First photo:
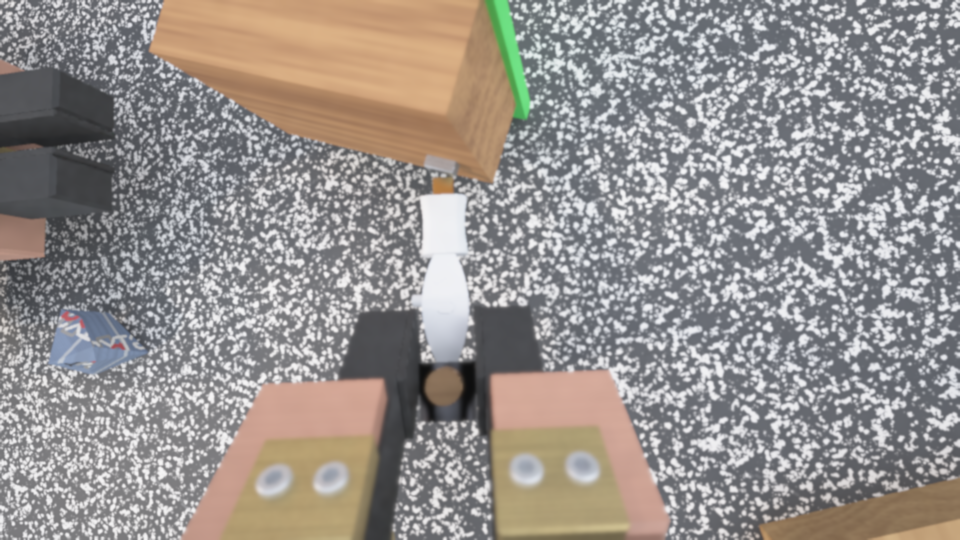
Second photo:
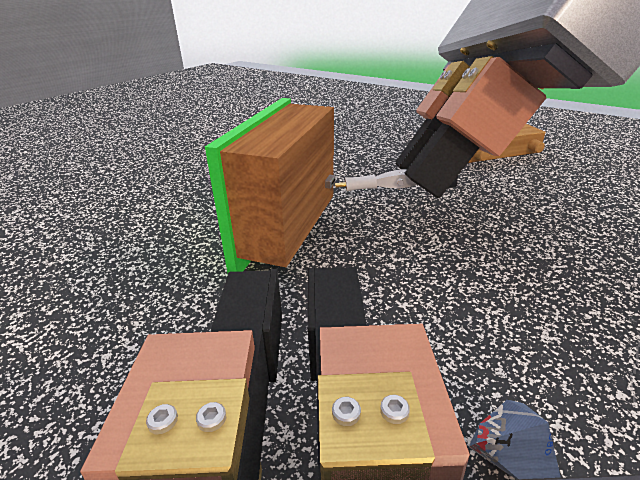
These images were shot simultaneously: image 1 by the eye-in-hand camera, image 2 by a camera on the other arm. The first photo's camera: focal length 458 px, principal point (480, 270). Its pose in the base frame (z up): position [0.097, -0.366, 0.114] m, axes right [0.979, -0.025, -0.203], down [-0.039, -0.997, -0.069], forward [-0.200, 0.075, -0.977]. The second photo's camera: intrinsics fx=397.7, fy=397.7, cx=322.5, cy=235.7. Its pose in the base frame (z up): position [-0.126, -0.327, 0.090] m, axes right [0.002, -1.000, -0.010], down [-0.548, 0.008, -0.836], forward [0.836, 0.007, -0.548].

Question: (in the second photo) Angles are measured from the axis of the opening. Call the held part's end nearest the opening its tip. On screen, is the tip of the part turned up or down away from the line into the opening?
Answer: down
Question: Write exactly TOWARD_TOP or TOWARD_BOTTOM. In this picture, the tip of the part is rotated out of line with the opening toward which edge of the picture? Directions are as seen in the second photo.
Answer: TOWARD_BOTTOM
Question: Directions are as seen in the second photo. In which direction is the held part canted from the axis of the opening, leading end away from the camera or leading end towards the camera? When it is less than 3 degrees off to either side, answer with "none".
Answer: towards
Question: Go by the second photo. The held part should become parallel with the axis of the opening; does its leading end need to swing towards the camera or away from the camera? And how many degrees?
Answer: away, 15.7 degrees
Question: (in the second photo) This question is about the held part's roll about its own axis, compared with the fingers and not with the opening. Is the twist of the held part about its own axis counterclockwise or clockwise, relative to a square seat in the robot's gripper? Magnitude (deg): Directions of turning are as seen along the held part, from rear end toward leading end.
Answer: 0.0 degrees
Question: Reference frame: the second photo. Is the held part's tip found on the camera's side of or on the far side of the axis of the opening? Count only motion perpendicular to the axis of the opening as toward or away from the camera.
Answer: far side
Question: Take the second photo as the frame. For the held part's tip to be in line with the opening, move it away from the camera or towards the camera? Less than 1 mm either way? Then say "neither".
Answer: towards
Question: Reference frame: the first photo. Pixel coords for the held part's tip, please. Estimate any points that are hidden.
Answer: (442, 177)
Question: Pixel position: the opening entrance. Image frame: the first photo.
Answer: (440, 171)
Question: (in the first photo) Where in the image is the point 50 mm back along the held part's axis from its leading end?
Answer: (447, 368)
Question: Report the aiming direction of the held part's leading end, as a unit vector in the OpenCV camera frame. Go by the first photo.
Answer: [-0.04, -0.99, 0.17]
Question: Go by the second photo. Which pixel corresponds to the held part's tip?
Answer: (335, 185)
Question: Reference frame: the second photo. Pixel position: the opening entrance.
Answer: (333, 181)
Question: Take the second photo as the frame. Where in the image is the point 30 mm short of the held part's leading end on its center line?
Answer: (392, 179)
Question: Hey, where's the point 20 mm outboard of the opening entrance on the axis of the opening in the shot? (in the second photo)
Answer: (370, 186)
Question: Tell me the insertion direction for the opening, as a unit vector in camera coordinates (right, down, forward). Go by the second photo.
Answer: [-0.95, -0.16, 0.27]
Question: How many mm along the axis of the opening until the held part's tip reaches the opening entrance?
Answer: 1 mm
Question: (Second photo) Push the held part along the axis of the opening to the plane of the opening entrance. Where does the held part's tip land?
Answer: (333, 185)
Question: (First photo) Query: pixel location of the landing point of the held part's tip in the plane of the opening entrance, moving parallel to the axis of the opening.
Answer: (443, 174)
